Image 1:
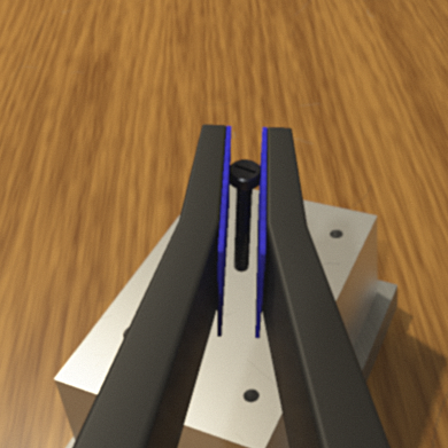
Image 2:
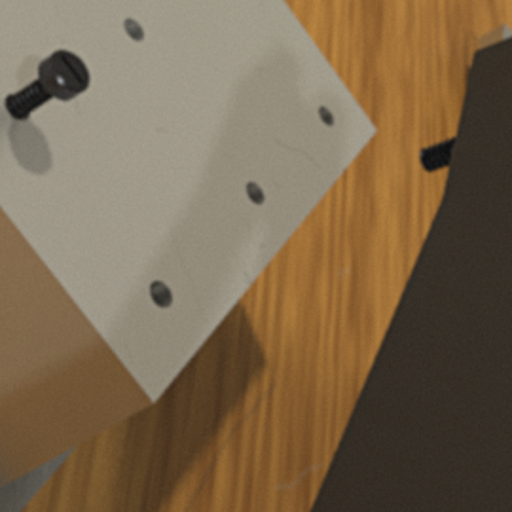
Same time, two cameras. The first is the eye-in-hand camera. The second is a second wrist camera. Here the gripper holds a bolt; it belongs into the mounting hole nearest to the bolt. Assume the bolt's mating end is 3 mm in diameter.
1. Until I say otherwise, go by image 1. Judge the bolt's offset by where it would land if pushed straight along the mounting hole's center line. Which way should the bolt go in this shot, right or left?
It should go left.
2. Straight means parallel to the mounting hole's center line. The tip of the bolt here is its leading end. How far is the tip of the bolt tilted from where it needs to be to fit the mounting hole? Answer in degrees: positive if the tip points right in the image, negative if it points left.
-6°
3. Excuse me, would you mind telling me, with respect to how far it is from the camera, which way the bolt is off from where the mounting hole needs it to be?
Too near the camera
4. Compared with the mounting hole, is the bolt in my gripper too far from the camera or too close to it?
It's too close to the camera.
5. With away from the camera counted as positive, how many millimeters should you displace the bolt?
2 mm
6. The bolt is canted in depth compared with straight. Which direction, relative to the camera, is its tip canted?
Away from the camera
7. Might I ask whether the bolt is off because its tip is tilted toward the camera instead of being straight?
No
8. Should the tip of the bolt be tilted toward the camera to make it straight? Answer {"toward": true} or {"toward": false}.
{"toward": true}
